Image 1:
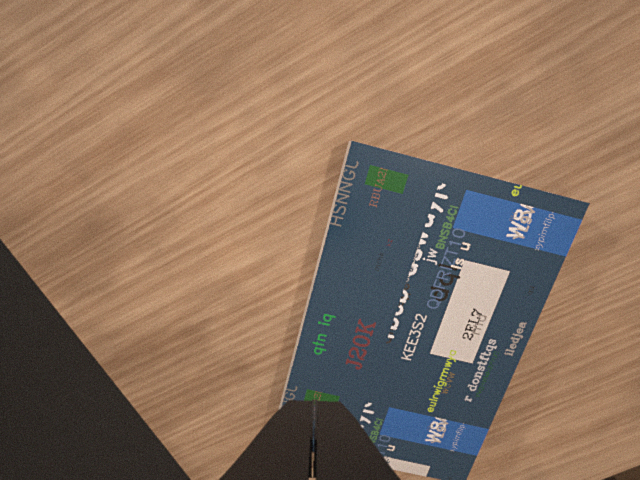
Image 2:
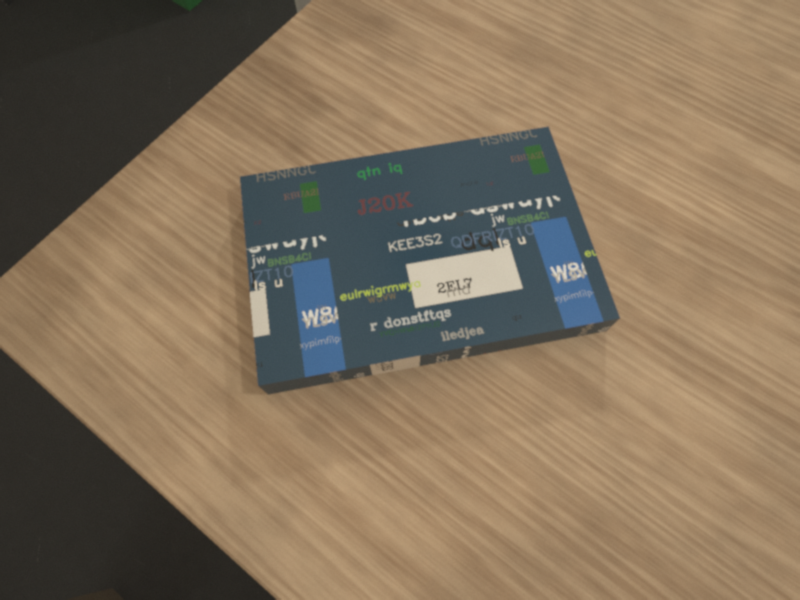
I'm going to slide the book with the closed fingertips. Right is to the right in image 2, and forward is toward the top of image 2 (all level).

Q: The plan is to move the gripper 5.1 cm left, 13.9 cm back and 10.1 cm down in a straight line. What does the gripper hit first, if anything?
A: Nothing
